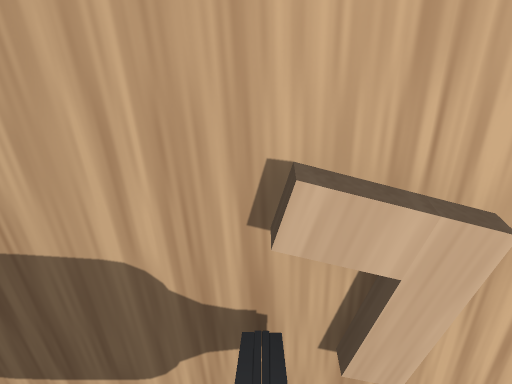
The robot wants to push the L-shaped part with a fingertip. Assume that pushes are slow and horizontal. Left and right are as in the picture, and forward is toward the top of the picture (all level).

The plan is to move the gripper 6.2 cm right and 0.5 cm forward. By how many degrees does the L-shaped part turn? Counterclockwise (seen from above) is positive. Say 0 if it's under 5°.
45

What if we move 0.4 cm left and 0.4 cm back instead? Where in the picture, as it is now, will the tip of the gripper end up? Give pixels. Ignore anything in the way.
(250, 352)
